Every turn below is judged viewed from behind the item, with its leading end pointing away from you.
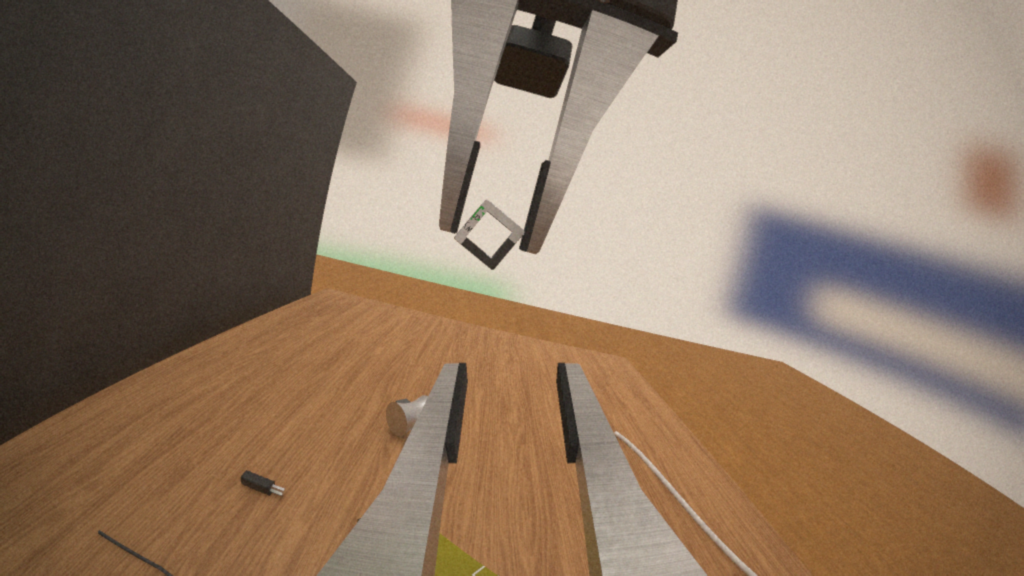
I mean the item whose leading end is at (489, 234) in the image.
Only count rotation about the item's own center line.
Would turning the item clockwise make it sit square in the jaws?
yes
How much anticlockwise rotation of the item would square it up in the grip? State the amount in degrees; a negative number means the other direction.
-25.3
